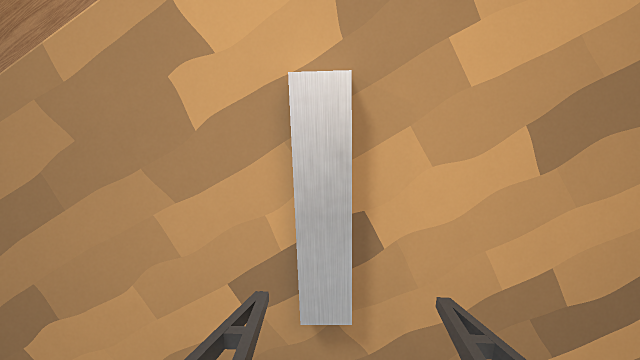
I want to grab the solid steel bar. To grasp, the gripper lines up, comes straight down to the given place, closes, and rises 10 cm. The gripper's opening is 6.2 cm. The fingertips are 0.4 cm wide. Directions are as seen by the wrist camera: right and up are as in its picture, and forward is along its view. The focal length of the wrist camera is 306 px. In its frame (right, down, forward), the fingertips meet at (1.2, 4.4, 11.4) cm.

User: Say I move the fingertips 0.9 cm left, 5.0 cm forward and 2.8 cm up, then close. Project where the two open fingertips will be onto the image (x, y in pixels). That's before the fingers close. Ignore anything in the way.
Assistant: (268, 209) and (384, 212)

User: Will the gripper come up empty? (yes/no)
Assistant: yes

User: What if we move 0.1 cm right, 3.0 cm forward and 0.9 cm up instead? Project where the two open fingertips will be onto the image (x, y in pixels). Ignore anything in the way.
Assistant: (282, 253) and (414, 257)

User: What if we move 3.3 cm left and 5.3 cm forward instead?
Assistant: (224, 259) and (338, 263)

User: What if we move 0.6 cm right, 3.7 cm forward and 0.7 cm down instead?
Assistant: (293, 281) and (419, 285)

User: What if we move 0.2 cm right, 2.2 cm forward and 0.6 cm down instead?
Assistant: (281, 292) and (422, 296)

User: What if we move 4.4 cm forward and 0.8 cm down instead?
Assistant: (282, 279) and (403, 283)
